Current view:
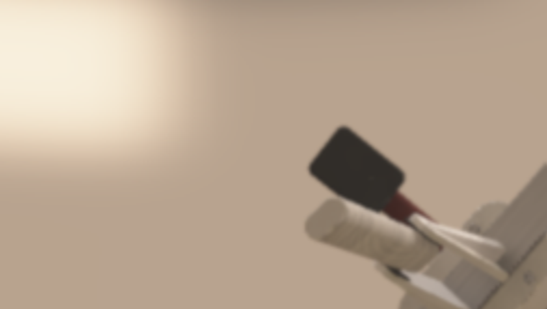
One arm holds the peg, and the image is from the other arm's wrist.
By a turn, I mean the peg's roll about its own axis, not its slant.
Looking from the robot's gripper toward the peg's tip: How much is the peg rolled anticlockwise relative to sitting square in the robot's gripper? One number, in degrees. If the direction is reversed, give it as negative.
11
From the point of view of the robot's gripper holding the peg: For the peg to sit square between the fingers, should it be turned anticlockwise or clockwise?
clockwise
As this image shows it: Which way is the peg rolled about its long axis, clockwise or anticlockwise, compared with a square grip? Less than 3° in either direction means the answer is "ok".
clockwise
